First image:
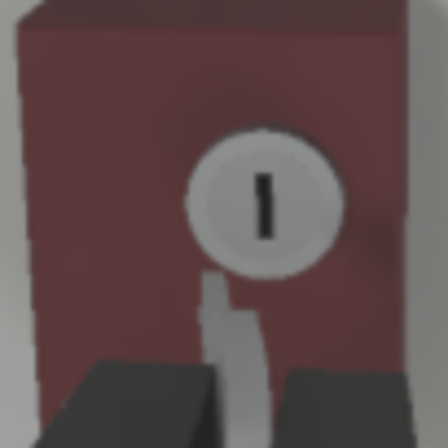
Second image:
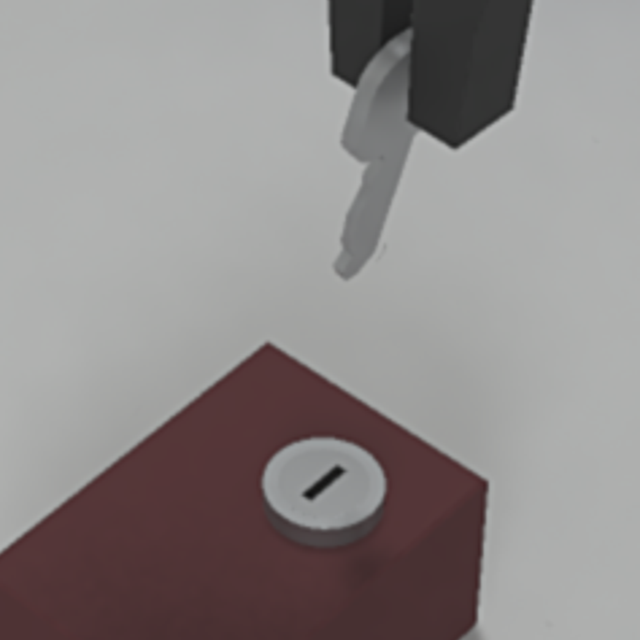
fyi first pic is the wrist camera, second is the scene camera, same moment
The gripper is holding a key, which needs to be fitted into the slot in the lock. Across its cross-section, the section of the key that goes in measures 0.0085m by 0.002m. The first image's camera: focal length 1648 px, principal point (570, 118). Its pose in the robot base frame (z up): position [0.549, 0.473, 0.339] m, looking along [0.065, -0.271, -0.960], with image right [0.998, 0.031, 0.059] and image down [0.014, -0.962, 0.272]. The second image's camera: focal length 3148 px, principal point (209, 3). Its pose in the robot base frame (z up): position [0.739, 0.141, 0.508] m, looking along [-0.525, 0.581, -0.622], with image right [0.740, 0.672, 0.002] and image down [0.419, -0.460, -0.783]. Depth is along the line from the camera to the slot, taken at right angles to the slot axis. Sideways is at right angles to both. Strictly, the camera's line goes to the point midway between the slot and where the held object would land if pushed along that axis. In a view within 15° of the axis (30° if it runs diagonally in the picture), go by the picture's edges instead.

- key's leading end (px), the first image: (211, 305)
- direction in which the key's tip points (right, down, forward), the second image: [-0.19, 0.71, 0.67]
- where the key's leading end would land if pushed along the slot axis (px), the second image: (339, 468)
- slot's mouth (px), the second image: (324, 483)
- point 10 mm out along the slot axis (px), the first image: (254, 233)

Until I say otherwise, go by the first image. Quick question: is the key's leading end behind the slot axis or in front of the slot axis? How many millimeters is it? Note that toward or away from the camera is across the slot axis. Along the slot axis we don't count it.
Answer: in front, 3.6 mm

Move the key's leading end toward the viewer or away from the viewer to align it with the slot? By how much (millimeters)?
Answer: away, 3.6 mm
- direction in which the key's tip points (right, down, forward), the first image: [-0.25, -0.21, 0.94]
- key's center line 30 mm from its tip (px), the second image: (392, 135)
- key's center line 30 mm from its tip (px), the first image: (228, 421)

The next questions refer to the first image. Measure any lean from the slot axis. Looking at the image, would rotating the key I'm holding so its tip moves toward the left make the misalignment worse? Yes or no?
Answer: Yes

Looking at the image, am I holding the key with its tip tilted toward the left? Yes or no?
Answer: Yes
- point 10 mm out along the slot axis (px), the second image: (325, 438)
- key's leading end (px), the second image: (347, 273)
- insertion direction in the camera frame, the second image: [0.00, 0.78, 0.62]

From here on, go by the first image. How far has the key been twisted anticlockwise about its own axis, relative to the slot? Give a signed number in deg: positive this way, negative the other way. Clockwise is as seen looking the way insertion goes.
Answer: -2.5
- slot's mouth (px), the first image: (264, 205)
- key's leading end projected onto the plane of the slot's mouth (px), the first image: (262, 175)

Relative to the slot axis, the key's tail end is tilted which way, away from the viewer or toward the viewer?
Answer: toward
